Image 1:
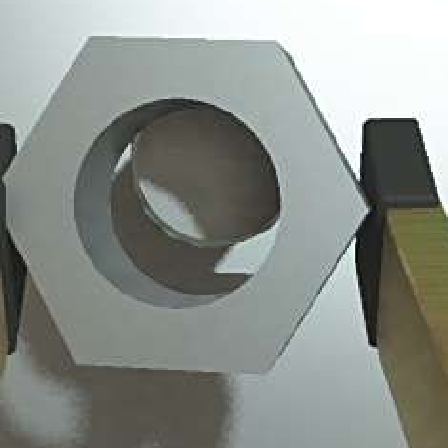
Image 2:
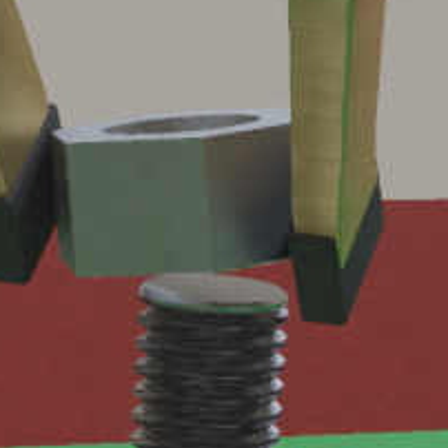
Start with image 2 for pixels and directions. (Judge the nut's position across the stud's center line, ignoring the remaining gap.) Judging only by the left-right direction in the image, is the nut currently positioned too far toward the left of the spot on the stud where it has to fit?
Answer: Yes

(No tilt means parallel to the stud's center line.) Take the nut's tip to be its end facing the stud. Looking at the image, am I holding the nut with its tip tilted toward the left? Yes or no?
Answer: No

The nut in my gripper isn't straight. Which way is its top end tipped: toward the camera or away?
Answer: Away from the camera.

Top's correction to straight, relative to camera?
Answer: 3° toward the camera.

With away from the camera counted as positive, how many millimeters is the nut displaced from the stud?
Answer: -4.5 mm

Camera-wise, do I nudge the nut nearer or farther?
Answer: farther

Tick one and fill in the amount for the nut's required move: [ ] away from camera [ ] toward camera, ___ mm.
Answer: Away from camera, 4.5 mm
